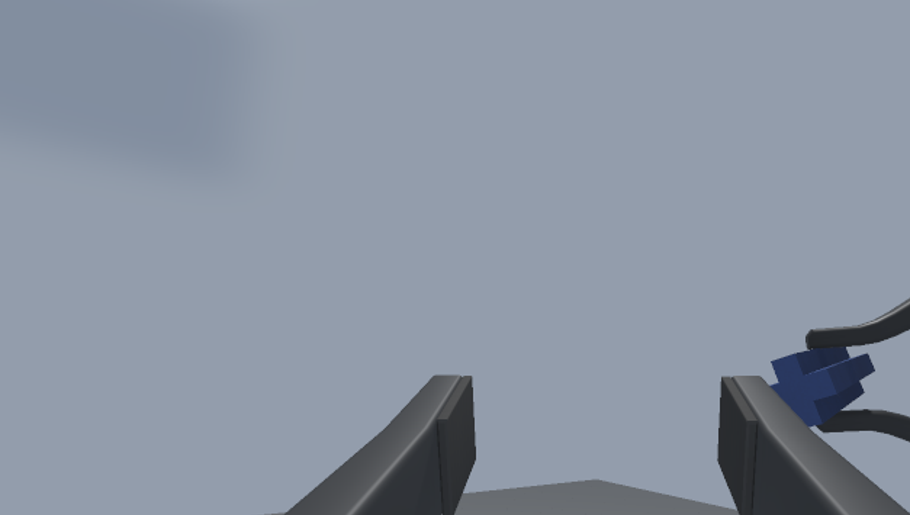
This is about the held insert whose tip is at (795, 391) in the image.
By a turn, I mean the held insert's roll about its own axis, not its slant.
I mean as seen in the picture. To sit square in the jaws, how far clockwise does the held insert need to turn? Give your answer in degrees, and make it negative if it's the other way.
16

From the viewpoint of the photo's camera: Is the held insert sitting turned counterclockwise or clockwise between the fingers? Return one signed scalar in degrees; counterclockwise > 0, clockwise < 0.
16

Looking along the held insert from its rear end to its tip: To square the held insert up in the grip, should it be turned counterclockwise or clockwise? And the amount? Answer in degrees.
16° counterclockwise
